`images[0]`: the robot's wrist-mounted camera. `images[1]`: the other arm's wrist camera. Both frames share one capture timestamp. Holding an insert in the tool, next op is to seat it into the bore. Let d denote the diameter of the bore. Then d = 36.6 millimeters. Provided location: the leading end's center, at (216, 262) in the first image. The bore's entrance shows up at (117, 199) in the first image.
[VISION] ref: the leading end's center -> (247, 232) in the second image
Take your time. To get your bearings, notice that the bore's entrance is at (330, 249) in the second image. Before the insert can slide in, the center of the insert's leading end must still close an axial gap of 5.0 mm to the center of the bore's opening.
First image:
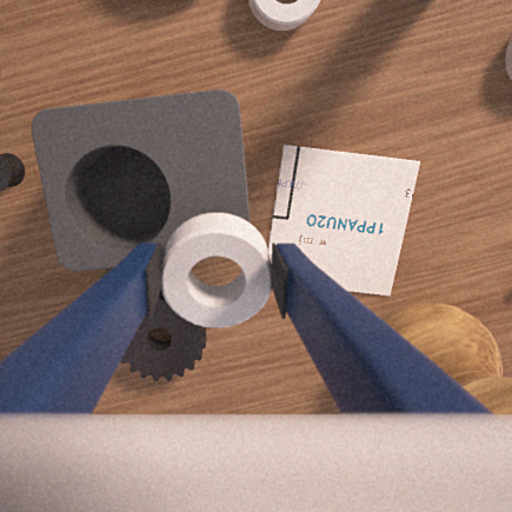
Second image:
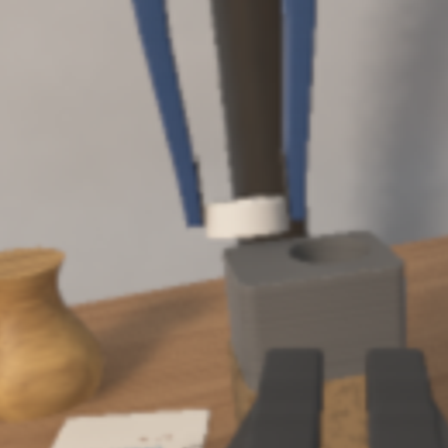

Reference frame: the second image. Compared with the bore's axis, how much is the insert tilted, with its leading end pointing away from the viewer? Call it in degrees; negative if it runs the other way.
-12

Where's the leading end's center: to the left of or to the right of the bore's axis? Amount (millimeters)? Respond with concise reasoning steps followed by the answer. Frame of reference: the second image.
Leading end at (247, 232), bore at (330, 249)
Gap along the axis ≈ 5.0 mm
Pushed straight in, it lands at (248, 243)
Its miss has a component of 80.6 px to the left
Scale that way ≈ 2.26 px/mm
Offset = 80.6 / 2.26 = 35.7 mm
Final answer: left, 35.7 mm

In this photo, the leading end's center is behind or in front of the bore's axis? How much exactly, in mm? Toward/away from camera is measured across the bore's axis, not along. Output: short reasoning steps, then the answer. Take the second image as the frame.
The second image: leading end at (247, 232), bore at (330, 249)
The first image: leading end at (216, 262), bore at (117, 199)
Let g be the gap along the axis, d the offset away from the second image's camera, and s the offset to the right in the second image
s ≈ -35.7 mm
In the second image it looks 9.7 mm out along the axis: 0.95 g + 0.3 d + 0.02 s = 9.7
In the first image it looks 35.1 mm across the axis (down is positive): 0.82 d - 0.57 s = 35.1
Solving: g = 5.3 mm, d = 18.0 mm
Final answer: behind, 18.0 mm
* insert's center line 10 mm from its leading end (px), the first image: (216, 275)
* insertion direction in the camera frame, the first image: [0.00, -0.26, 0.97]
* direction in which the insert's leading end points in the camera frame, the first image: [0.00, -0.45, 0.89]
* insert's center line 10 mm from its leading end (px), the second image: (245, 210)
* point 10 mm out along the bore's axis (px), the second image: (328, 227)
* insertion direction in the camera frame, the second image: [0.04, 0.93, 0.38]
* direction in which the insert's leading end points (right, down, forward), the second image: [0.08, 0.98, 0.18]
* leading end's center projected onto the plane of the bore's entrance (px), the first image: (216, 258)

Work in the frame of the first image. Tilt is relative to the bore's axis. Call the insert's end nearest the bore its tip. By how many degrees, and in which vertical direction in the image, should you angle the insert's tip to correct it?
12° down
